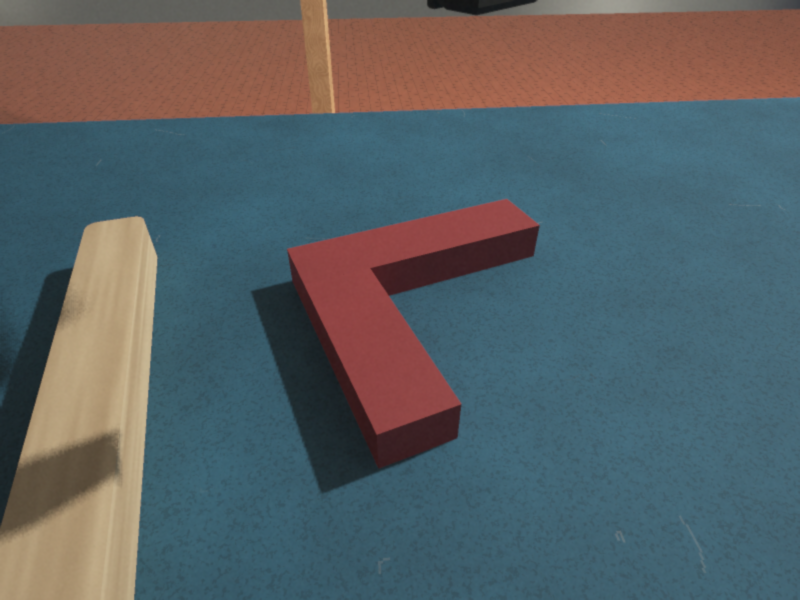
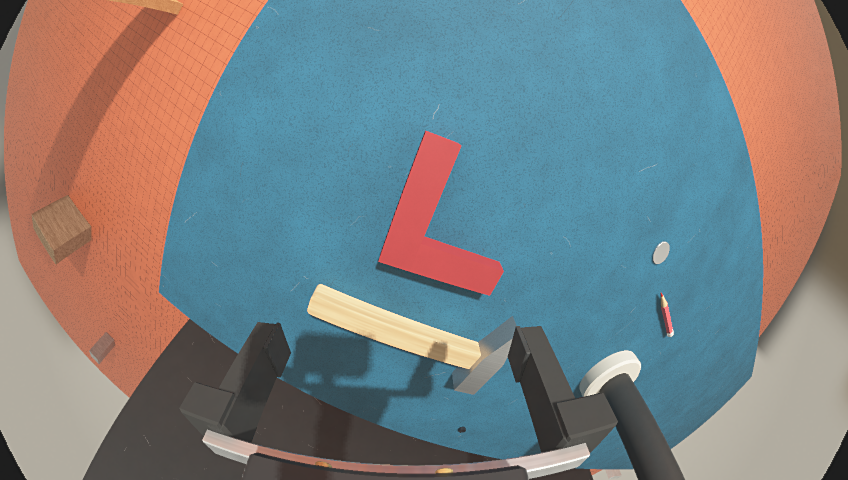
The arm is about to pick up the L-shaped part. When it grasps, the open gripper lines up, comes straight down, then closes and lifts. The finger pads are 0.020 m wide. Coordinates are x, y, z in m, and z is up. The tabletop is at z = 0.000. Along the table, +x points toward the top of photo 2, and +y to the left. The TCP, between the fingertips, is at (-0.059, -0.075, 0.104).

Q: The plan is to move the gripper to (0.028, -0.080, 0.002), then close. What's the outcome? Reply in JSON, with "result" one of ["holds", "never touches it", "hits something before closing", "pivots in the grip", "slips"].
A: {"result": "slips"}

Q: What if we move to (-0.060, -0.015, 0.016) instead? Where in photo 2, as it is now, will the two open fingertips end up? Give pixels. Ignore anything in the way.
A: (261, 254) and (395, 256)

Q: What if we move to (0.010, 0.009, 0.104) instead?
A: (130, 210) and (302, 197)

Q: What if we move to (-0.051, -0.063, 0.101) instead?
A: (263, 320) and (487, 327)

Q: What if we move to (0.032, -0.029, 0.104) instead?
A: (161, 157) and (407, 128)
